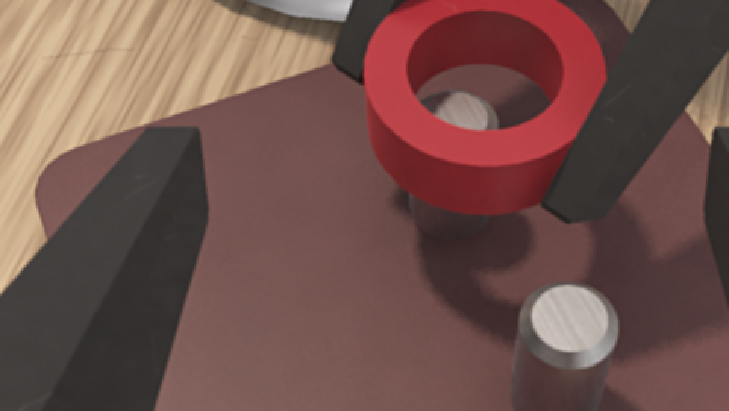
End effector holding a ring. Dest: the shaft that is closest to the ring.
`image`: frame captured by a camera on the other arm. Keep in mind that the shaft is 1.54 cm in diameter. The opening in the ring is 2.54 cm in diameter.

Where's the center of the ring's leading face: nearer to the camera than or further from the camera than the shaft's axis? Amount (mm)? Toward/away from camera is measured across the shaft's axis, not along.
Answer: Nearer, 0.6 mm
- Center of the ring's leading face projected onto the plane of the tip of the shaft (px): (481, 121)
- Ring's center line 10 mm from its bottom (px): (484, 83)
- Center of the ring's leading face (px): (482, 121)
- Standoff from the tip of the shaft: 0.2 mm
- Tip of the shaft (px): (453, 117)
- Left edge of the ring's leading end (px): (368, 116)
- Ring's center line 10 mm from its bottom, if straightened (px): (484, 83)

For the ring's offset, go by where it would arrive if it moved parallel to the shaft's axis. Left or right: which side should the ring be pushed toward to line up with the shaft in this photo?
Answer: left
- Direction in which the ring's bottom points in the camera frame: [-0.02, 0.56, 0.83]
